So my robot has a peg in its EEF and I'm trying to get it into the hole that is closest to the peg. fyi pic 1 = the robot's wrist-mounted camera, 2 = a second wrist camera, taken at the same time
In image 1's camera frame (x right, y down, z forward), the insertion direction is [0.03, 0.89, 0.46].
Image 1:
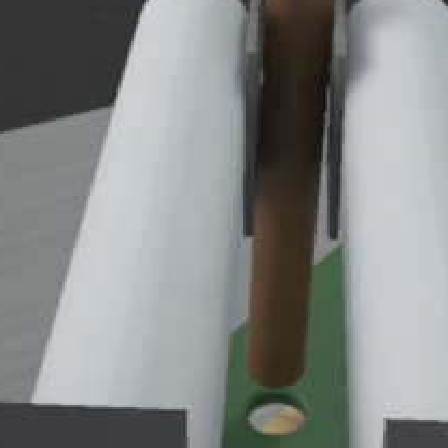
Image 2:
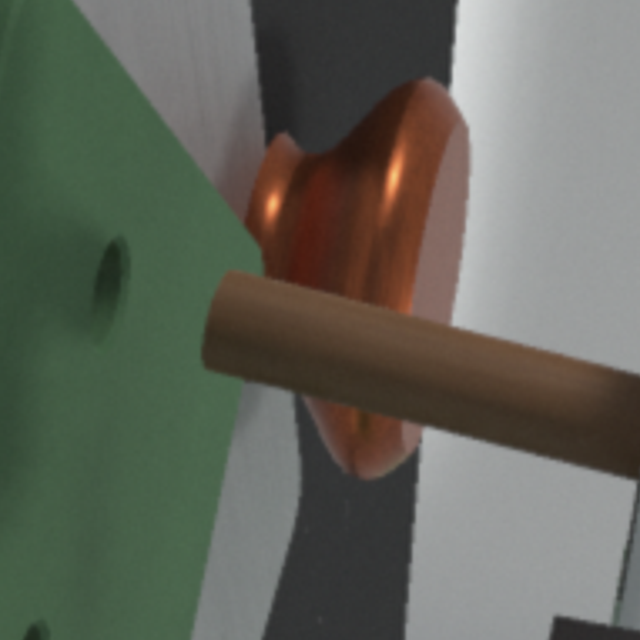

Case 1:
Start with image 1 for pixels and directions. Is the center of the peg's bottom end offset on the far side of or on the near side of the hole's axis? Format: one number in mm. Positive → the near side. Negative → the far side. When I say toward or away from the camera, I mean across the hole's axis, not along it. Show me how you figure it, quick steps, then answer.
Image 1: tip at (274,366), hole at (276,410)
Image 2: tip at (220,319), hole at (111,295)
Let g be the gap along the axis, d the offset away from image 1's camera, and s the offset to the right in image 1
s ≈ -0.1 mm
In image 1 it looks 5.7 mm out along the axis: 0.74 g + 0.68 d = 5.7
In image 2 it looks 8.3 mm out along the axis: 0.96 g + 0.24 d + 0.13 s = 8.3
Solving: g = 9.0 mm, d = -1.4 mm
So: 1.4
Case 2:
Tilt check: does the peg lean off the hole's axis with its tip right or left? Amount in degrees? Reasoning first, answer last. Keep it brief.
Tip at (274,366)
50 mm back along its center line: (297,56)
If it were straight, that would be at (269,42)
The difference has a component of 27.1 px right
At about 8.42 px/mm, that's 27.1 / 8.42 = 3.2 mm
Its back end leans asin(3.2 / 50) = 4° that way, so its tip points left
So: left, 4 degrees
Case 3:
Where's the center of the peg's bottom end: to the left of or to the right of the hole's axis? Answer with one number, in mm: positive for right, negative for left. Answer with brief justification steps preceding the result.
Tip at (274,366), hole at (276,410)
Gap along the axis ≈ 8.9 mm
Pushed straight in, it lands at (275,415)
Its miss has a component of 0.6 px left
Scale that way ≈ 7.08 px/mm
Offset = 0.6 / 7.08 = 0.1 mm
So: -0.1
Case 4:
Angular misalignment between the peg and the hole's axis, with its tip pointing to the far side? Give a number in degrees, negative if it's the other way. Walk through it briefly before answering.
Tip at (274,366)
50 mm back along its center line: (297,56)
If it were straight, that would be at (269,42)
The difference has a component of 12.3 px to the near side
At about 3.82 px/mm, that's 12.3 / 3.82 = 3.2 mm
Its back end leans asin(3.2 / 50) = 4° that way, so its tip points to the far side
So: 4
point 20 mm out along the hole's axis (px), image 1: (274,296)
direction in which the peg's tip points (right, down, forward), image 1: [-0.03, 0.86, 0.52]
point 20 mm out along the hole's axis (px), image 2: (365,337)
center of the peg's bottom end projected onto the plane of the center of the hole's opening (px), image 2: (106,300)
